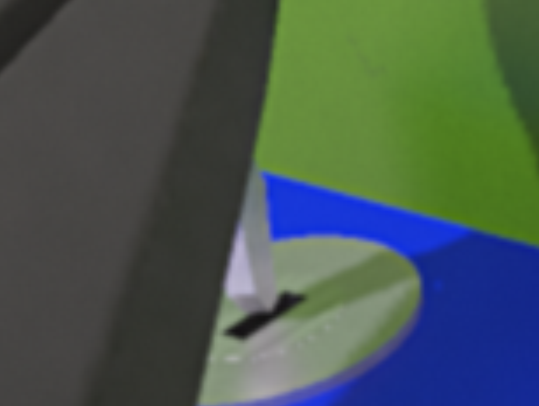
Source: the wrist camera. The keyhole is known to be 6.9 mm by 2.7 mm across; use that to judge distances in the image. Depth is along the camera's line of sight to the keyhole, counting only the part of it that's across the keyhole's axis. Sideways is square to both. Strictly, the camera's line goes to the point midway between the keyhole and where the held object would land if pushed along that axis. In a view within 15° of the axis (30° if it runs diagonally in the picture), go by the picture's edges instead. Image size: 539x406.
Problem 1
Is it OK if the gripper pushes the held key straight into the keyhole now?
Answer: Not yet. Roll the held key 29.0 degrees clockwise, as seen from its rear end. Then slide it straight in.

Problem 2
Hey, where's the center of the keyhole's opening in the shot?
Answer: [264, 315]

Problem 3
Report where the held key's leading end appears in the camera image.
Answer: [260, 305]

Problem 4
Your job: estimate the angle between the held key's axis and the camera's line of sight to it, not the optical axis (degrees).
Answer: 60.6

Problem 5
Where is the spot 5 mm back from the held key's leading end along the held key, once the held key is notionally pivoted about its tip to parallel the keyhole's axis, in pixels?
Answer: [250, 251]

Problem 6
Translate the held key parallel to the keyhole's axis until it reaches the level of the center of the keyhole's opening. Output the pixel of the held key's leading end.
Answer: [262, 316]
